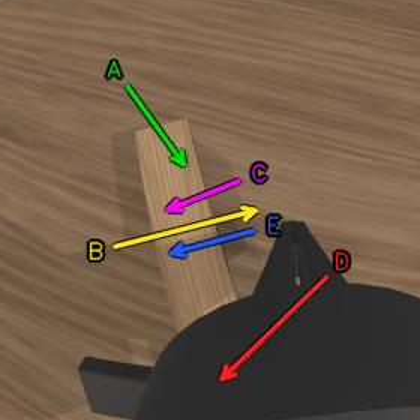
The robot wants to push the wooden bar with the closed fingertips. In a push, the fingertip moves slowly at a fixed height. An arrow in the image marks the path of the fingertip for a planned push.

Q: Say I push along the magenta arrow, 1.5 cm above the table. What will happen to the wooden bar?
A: It slides, and turns counterclockwise by about 25° (seen from above).
